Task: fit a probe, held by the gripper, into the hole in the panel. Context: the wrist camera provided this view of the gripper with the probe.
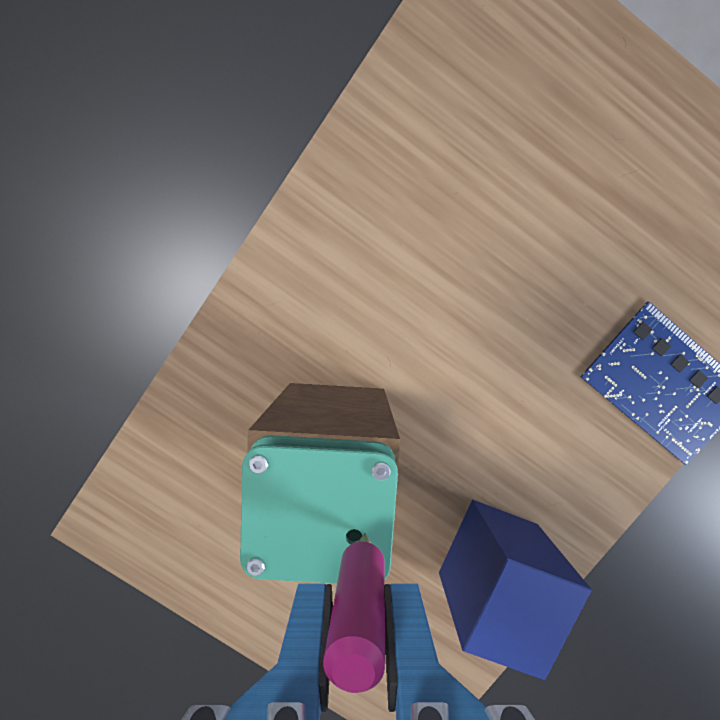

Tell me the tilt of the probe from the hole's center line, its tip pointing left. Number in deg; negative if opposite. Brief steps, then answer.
Tip at (365, 533)
50 mm back along its center line: (353, 670)
If it were straight, that would be at (369, 677)
The difference has a component of 16.0 px left
At about 5.04 px/mm, that's 16.0 / 5.04 = 3.2 mm
Its back end leans asin(3.2 / 50) = 4° that way, so its tip points right
Answer: -4
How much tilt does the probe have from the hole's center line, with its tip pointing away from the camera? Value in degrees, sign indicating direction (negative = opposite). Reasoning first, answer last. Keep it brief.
Tip at (365, 533)
50 mm back along its center line: (353, 670)
If it were straight, that would be at (369, 677)
The difference has a component of 6.7 px towards the camera
At about 4.46 px/mm, that's 6.7 / 4.46 = 1.5 mm
Its back end leans asin(1.5 / 50) = 2° that way, so its tip points away from the camera
Answer: 2
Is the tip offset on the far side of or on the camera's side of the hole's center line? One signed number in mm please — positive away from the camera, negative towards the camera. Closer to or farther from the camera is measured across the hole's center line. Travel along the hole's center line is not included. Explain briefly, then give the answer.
Tip at (365, 533), hole at (354, 537)
Gap along the axis ≈ 0.2 mm
Pushed straight in, it lands at (365, 533)
Its miss has a component of 3.5 px towards the camera
Scale that way ≈ 2.87 px/mm
Offset = 3.5 / 2.87 = 1.2 mm
Answer: -1.2
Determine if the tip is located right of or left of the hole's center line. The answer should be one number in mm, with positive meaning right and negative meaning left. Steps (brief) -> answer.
Tip at (365, 533), hole at (354, 537)
Gap along the axis ≈ 0.2 mm
Pushed straight in, it lands at (365, 533)
Its miss has a component of 11.1 px right
Scale that way ≈ 3.09 px/mm
Offset = 11.1 / 3.09 = 3.6 mm
Answer: 3.6
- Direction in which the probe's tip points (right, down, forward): [0.06, -0.11, 0.99]
